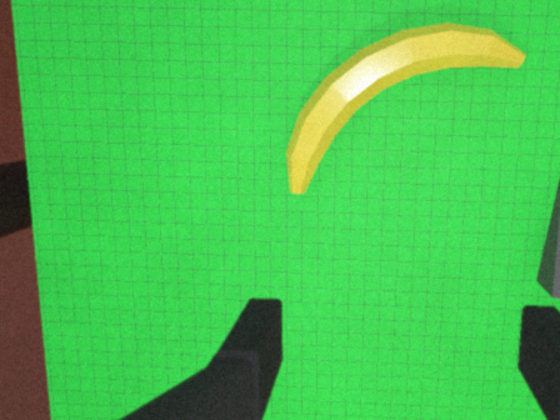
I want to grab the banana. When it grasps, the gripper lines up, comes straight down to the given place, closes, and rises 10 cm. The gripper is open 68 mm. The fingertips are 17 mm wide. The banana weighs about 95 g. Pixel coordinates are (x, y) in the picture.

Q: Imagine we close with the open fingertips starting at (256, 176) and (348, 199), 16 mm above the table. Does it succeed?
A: No.
